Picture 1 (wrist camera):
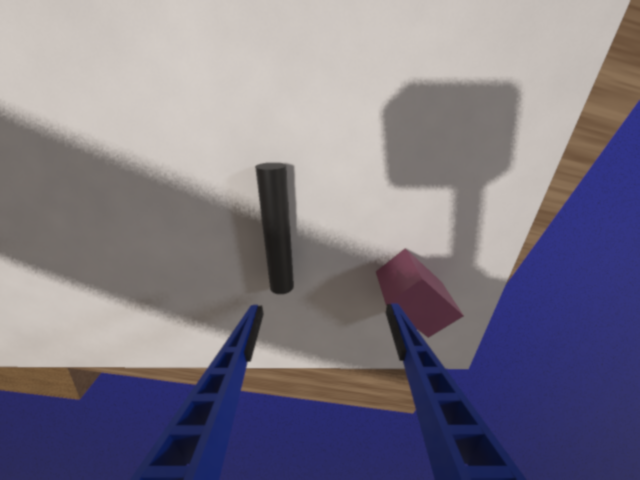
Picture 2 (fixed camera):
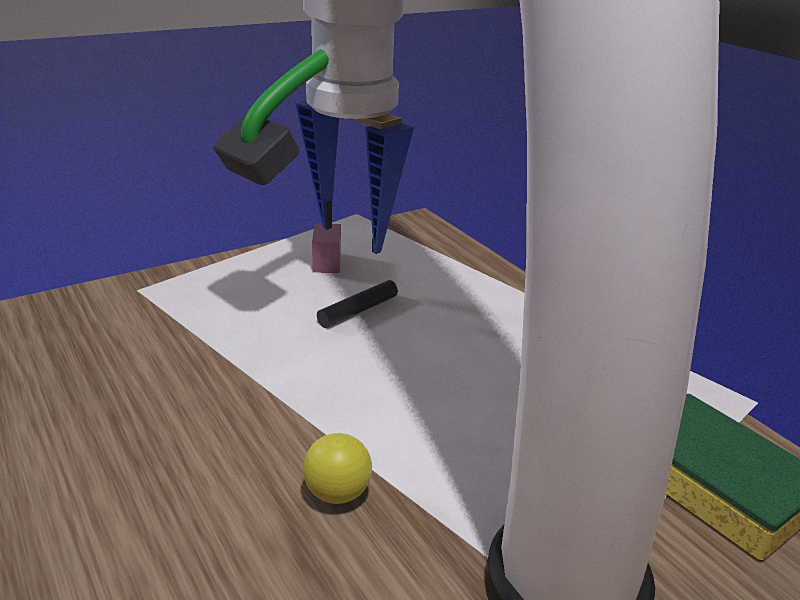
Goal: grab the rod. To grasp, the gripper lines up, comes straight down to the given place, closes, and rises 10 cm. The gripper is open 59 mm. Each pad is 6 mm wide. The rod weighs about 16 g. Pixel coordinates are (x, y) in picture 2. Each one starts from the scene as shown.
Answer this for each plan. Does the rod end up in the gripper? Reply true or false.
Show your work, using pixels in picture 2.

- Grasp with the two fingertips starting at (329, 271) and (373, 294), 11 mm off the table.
Way in: a finger hits the rod at (375, 289).
Answer: false

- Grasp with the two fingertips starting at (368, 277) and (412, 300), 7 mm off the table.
Way in: clear.
The fingers overlap it by 9 mm from their tips.
Width at the pads: 15 mm
Once gripped, the pads press on it head-on.
Weight: about 16 g
Center of mass: (358, 303), 40 mm horizontally from the middle of where it's gripped
The pads can hold that.
Answer: true

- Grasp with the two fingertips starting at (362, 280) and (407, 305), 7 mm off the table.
Way in: clear.
The fingers overlap it by 10 mm from their tips.
Width at the pads: 15 mm
Once gripped, the pads press on it head-on.
Weight: about 16 g
Center of mass: (358, 303), 32 mm horizontally from the middle of where it's gripped
The pads can hold that.
Answer: true
